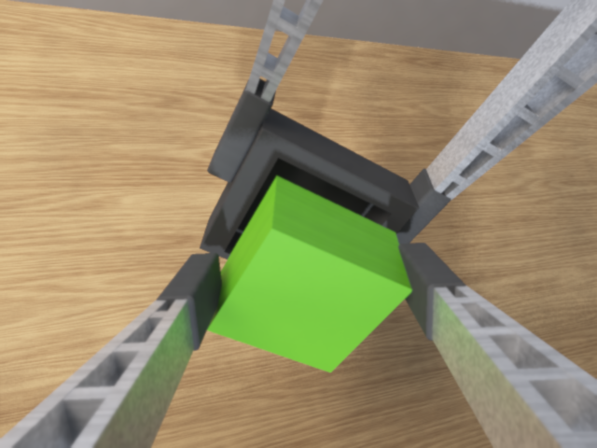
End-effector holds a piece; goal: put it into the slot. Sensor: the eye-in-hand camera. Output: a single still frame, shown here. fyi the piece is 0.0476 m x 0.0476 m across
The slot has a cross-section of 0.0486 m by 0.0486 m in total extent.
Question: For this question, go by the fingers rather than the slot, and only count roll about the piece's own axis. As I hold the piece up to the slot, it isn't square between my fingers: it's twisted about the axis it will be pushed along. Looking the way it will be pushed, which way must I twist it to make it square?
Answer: Counterclockwise
